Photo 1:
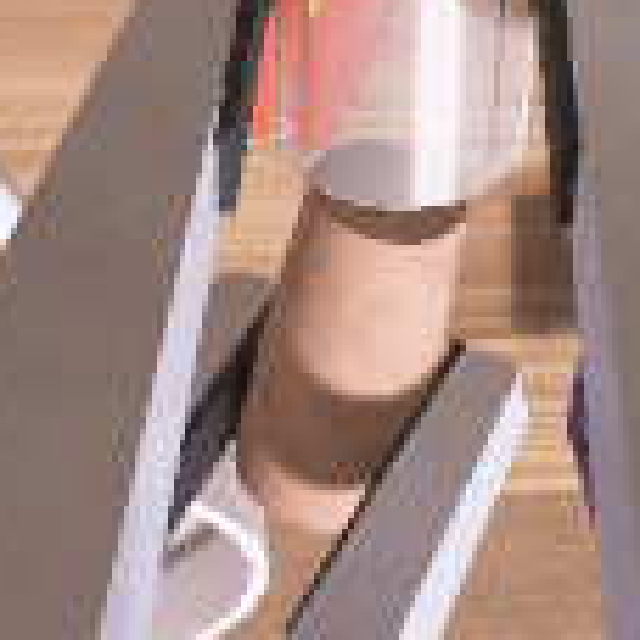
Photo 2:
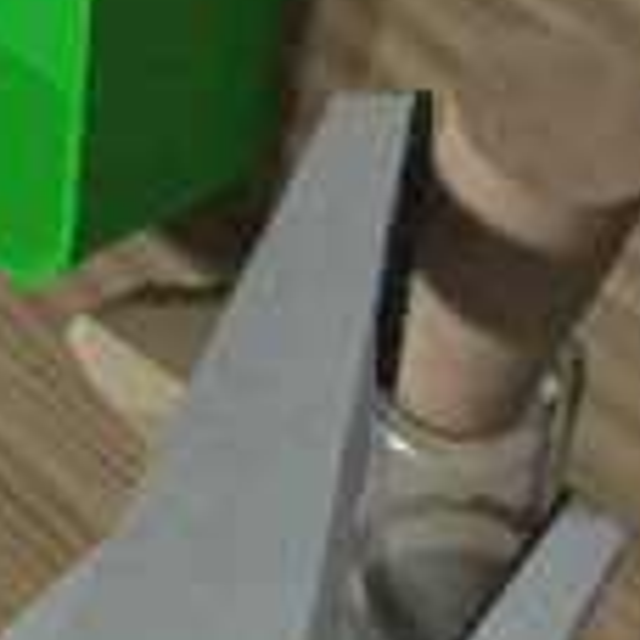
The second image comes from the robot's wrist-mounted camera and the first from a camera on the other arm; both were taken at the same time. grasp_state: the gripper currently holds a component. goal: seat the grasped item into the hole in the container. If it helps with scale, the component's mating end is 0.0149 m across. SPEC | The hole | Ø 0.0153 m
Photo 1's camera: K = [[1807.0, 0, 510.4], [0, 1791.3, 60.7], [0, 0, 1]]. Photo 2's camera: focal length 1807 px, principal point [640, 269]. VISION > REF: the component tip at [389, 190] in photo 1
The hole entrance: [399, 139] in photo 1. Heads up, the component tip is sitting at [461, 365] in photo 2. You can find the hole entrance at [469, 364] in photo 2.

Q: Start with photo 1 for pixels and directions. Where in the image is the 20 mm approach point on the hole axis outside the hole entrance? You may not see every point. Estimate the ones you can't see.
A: [391, 337]
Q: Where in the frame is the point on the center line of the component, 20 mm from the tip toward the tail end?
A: [346, 367]
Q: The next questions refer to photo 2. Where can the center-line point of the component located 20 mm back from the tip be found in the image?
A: [522, 218]
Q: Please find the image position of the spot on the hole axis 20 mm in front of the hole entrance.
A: [481, 214]
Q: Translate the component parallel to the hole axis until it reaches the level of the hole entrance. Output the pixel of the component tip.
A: [459, 387]
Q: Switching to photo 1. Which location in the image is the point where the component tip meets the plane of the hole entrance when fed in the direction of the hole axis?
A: [391, 156]
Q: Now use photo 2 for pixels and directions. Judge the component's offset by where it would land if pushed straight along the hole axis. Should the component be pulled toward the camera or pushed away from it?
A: pushed
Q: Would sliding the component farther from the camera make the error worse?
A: No
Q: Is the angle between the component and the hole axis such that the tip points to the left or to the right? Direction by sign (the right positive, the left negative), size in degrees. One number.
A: -11
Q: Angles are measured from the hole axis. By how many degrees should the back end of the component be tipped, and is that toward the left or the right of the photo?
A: 11°, toward the left.
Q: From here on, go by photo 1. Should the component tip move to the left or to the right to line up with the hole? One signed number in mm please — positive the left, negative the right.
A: -1
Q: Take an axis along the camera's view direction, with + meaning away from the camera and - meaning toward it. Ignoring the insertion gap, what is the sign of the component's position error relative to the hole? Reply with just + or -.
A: -
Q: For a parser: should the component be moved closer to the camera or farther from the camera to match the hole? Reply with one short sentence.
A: It should be moved farther from the camera.
